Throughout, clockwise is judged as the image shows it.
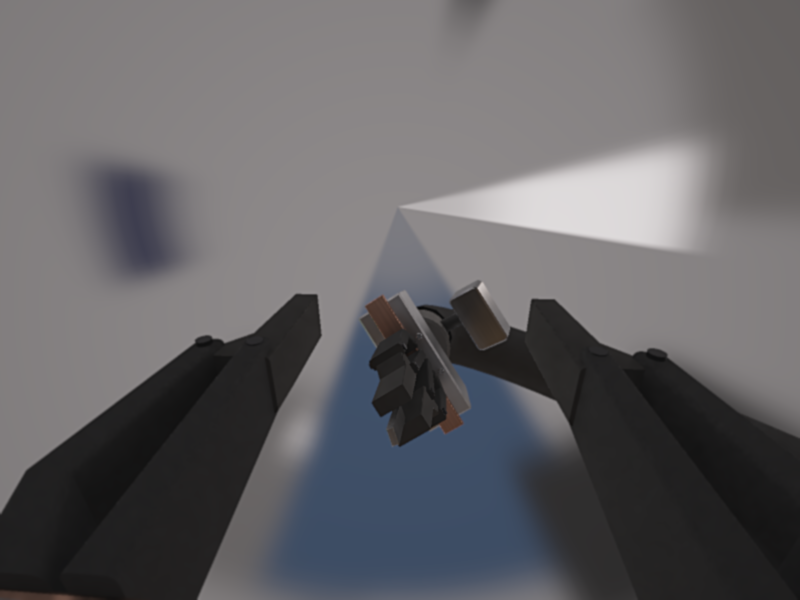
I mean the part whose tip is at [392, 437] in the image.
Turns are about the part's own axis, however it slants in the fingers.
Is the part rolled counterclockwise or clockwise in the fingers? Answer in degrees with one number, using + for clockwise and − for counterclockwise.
14
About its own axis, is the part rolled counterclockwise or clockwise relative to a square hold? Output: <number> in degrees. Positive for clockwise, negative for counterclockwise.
14
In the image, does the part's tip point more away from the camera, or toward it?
Toward
